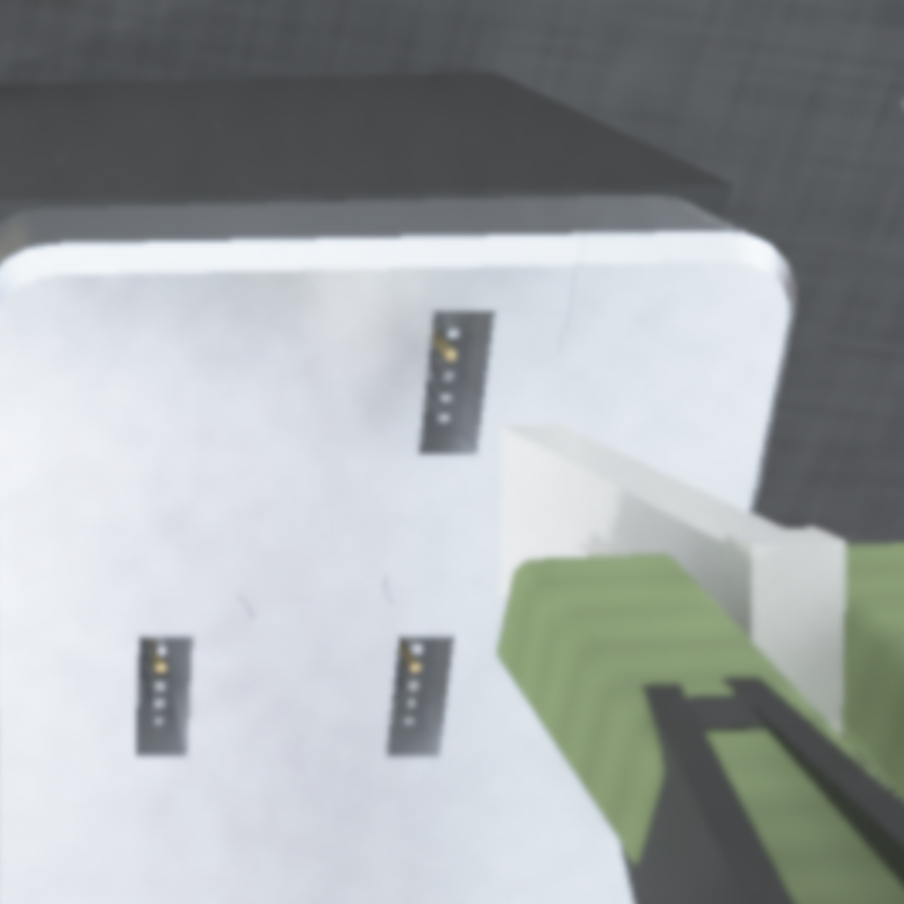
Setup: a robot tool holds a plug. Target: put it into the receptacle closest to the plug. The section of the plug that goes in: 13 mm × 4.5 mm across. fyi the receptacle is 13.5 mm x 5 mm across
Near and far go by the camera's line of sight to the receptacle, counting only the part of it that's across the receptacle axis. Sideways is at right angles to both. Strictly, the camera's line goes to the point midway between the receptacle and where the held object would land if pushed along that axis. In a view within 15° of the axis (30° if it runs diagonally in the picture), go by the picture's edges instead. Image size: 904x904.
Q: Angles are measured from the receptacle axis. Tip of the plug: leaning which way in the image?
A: Left
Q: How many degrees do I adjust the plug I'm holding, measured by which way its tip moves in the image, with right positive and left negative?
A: 11°
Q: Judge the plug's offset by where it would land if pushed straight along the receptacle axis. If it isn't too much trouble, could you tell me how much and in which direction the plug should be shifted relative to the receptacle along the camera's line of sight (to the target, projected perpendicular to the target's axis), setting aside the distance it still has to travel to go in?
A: 3.8 mm toward the camera
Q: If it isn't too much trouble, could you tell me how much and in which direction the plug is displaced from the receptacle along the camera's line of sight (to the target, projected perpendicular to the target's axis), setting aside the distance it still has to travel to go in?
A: 3.8 mm away from the camera
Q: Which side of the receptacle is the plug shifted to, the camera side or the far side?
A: The far side, 3.8 mm.
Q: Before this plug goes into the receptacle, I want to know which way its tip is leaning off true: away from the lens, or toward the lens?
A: Away from the lens
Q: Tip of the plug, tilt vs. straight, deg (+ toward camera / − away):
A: -8°
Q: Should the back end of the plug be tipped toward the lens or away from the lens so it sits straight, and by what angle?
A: Away from the lens, 8°
